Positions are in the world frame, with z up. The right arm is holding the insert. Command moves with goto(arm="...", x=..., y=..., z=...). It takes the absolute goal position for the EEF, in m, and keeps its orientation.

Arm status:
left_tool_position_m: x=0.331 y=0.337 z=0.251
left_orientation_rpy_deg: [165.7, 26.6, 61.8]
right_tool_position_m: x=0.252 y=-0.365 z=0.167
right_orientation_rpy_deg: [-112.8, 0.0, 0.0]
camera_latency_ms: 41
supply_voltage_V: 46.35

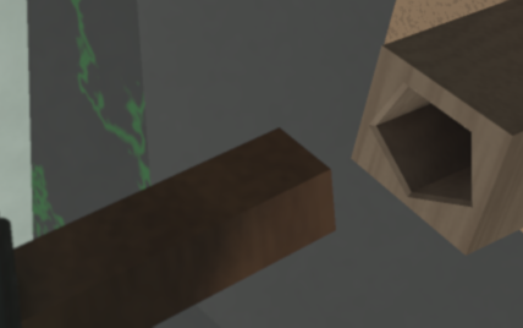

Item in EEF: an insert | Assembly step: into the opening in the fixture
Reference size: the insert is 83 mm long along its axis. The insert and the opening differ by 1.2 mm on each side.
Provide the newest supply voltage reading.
46.35 V

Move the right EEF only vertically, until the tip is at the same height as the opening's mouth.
goto(arm="right", x=0.252, y=-0.365, z=0.142)
